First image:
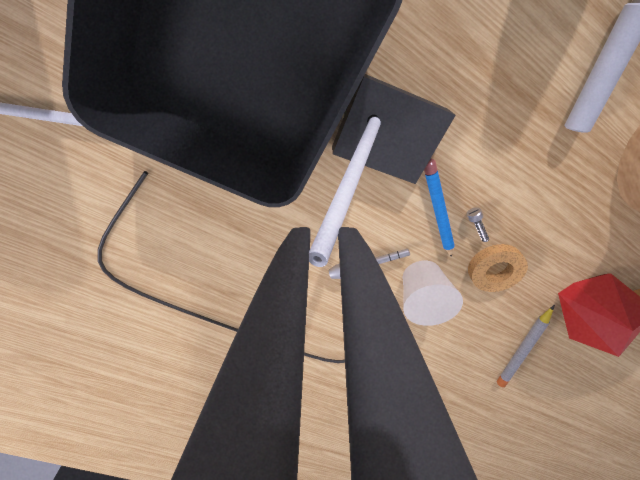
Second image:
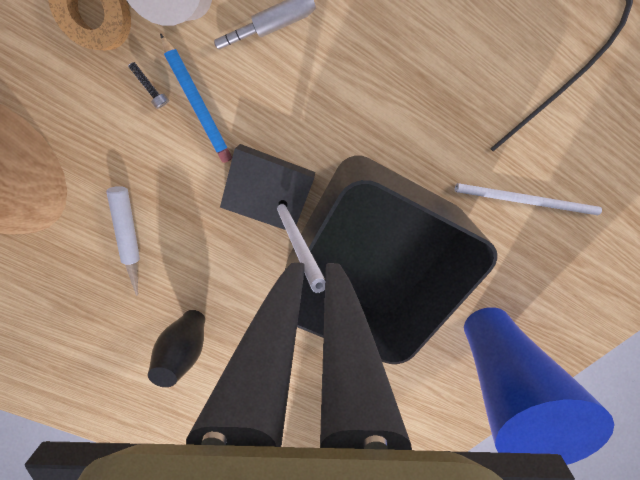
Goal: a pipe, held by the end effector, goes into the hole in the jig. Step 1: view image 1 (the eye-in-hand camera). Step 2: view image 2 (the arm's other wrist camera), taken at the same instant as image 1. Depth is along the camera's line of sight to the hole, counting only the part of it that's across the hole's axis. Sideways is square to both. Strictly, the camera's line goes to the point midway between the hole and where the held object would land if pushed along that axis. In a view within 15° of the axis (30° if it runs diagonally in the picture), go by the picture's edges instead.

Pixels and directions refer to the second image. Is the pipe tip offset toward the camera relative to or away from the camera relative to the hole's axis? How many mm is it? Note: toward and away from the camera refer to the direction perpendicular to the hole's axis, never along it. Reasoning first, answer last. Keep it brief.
The second image: leading end at [281, 208], hole at [282, 204]
The first image: leading end at [374, 122], hole at [373, 120]
Let g be the gap along the axis, d the offset away from the second image's camera, and s the offset to the right in the second image
s ≈ 0.3 mm
In the second image it looks 3.4 mm out along the axis: 0.4 g + 0.92 d = 3.4
In the first image it looks 1.6 mm out along the axis: 0.3 g - 0.63 d - 0.71 s = 1.6
Solving: g = 7.2 mm, d = 0.6 mm
So: 0.6 mm away
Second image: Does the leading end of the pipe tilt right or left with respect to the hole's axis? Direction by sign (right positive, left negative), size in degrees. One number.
-13
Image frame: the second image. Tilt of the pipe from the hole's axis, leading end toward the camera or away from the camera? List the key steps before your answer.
Leading end at [281, 208]
50 mm back along its center line: [292, 230]
If it were straight, that would be at [271, 239]
The difference has a component of 13.2 px toward the camera
At about 1.38 px/mm, that's 13.2 / 1.38 = 9.6 mm
Its back end leans asin(9.6 / 50) = 11° that way, so its leading end points away from the camera
So: Away
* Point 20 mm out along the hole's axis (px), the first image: [377, 130]
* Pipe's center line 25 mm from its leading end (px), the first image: [367, 140]
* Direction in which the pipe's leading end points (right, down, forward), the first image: [0.27, -0.62, 0.74]
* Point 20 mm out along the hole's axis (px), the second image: [279, 214]
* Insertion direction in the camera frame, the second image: [0.02, -0.45, 0.89]
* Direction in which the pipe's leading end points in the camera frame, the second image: [-0.25, -0.34, 0.91]
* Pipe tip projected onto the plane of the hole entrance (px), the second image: [283, 205]
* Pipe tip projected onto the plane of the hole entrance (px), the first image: [373, 119]
